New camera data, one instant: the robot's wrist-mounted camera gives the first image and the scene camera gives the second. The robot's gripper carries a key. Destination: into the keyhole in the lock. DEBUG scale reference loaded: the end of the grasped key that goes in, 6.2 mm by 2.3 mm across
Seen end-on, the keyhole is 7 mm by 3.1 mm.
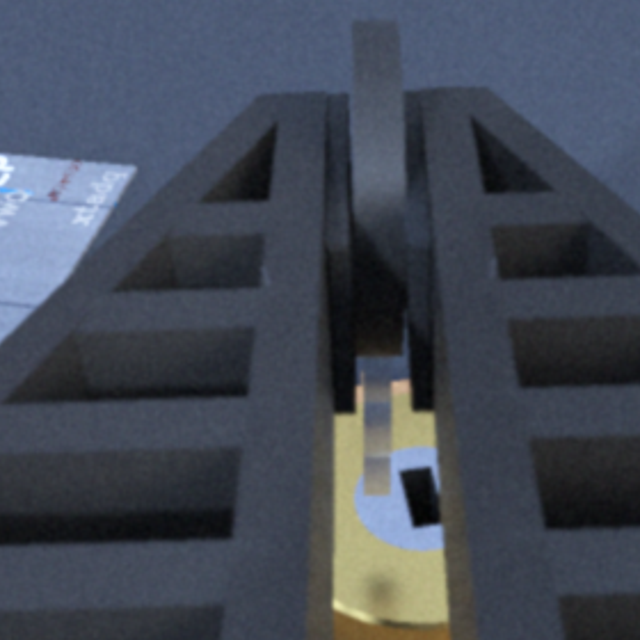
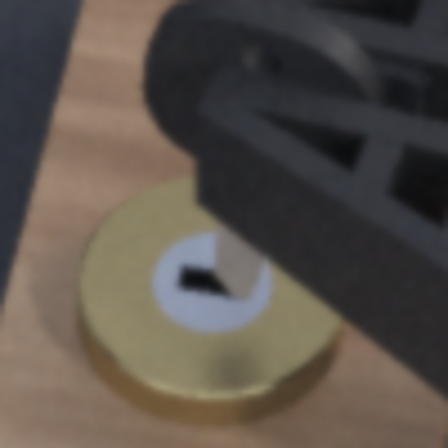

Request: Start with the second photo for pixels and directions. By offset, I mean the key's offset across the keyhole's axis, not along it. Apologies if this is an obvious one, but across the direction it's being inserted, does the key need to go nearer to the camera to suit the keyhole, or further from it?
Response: further
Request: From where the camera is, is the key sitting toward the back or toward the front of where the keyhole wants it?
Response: front
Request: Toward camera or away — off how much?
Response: 5.1 mm toward the camera.
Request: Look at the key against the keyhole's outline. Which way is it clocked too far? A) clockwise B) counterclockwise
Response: A
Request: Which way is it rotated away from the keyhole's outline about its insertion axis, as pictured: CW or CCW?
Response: CW
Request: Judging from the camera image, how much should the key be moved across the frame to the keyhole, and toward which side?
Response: 3.3 mm toward the left
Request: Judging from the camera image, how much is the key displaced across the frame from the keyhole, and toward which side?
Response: 3.3 mm toward the right
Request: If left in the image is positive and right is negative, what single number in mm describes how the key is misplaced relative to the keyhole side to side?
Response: -3.3 mm
